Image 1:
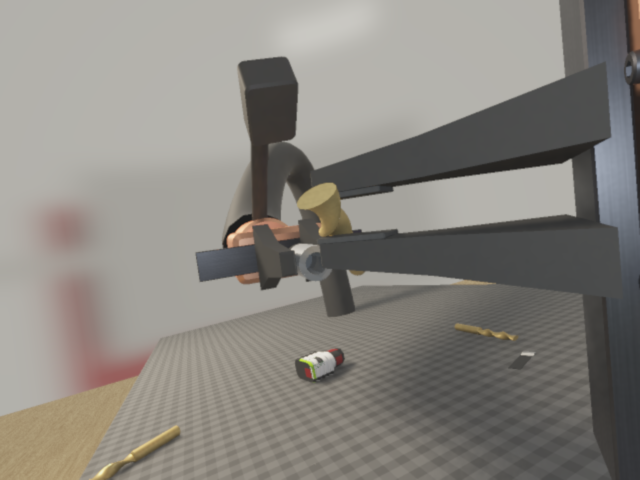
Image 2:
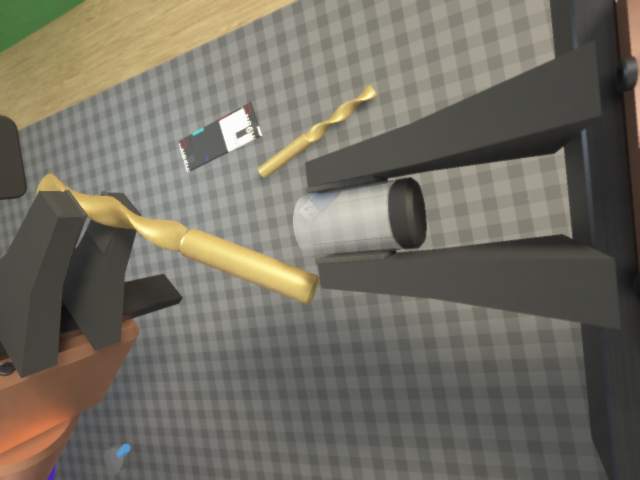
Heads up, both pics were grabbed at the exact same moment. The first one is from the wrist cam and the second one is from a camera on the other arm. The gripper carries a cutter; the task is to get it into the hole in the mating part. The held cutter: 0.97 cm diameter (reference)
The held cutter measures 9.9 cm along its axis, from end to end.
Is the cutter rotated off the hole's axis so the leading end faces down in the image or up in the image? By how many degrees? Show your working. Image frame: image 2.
Leading end at (315, 291)
50 mm back along its center line: (172, 236)
If it were straight, that would be at (201, 293)
The difference has a component of 58.9 px up in the image
At about 2.82 px/mm, that's 58.9 / 2.82 = 20.9 mm
Its tail end leans asin(20.9 / 50) = 25° that way, so its leading end points down in the image
Answer: 25° down
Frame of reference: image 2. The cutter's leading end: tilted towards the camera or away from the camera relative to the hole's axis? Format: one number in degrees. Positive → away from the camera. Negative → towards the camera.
23
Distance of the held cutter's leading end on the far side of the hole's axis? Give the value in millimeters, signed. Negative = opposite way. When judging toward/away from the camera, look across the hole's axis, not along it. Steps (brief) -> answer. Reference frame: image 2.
Image 2: leading end at (315, 291), hole at (310, 226)
Image 1: leading end at (357, 266), hole at (316, 263)
Let g be the gap along the axis, d the offset away from image 2's camera, and s the offset downward in image 2
s ≈ 19.6 mm
In image 2 it looks 1.0 mm out along the axis: 0.87 g - 0.49 d + 0.06 s = 1.0
In image 1 it looks -3.8 mm across the axis (down is positive): 0.87 d - 0.5 s = -3.8
Solving: g = 3.7 mm, d = 6.9 mm
Answer: 6.9
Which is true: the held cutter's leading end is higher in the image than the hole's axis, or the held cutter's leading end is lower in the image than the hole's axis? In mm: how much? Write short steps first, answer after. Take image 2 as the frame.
Leading end at (315, 291), hole at (310, 226)
Gap along the axis ≈ 3.8 mm
Pushed straight in, it lands at (325, 290)
Its miss has a component of 65.4 px down in the image
Scale that way ≈ 3.34 px/mm
Offset = 65.4 / 3.34 = 19.6 mm
Answer: 19.6 mm lower
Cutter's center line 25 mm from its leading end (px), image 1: (352, 257)
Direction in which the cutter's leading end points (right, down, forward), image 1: [0.20, 0.23, 0.95]
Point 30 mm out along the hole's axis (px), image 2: (232, 236)
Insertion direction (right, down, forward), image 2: [0.88, -0.09, -0.47]
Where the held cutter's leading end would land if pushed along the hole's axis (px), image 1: (354, 265)
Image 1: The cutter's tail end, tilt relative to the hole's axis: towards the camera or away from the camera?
Towards
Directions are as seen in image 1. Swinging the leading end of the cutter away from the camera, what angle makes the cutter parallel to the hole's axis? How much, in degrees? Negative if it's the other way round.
-33
